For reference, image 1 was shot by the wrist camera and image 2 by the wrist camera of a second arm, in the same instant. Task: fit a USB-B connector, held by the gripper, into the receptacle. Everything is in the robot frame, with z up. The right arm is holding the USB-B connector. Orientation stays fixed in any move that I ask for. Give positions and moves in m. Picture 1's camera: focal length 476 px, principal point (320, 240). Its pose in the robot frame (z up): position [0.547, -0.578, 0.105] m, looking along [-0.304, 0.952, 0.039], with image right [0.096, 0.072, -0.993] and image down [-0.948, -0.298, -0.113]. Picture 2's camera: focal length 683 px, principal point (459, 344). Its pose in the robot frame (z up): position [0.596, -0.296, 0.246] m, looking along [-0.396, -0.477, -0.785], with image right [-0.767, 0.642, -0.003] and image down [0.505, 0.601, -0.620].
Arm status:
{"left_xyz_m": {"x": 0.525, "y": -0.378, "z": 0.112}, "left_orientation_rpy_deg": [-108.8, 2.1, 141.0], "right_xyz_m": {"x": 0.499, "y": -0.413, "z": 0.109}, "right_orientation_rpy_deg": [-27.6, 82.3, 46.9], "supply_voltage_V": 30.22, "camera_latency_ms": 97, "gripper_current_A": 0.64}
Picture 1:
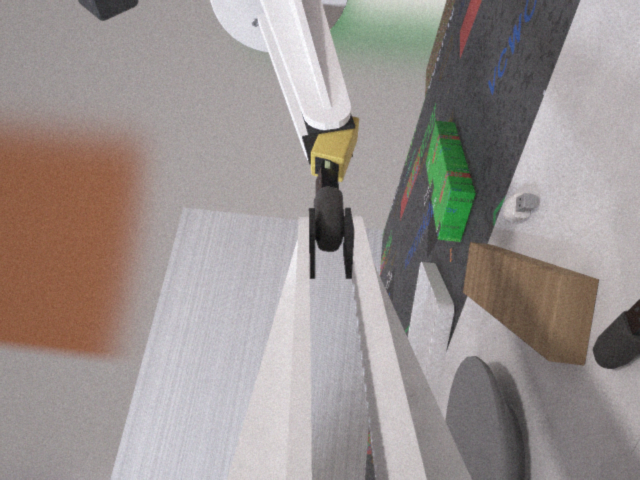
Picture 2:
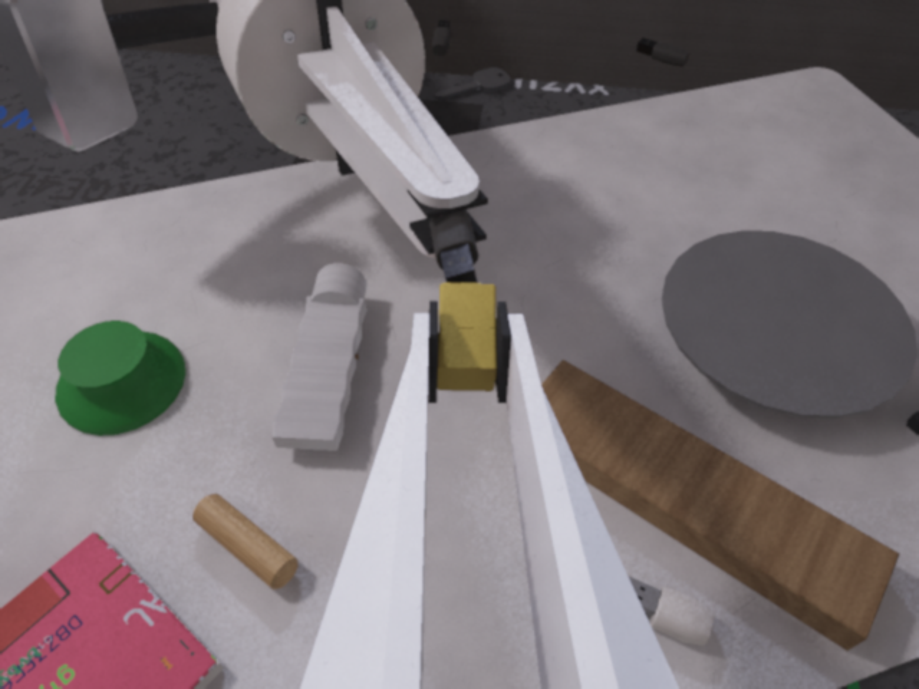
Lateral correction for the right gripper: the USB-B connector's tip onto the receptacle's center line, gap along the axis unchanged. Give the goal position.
{"x": 0.498, "y": -0.412, "z": 0.110}

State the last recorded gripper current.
0.64 A

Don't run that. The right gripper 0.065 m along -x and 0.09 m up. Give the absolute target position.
{"x": 0.434, "y": -0.413, "z": 0.199}
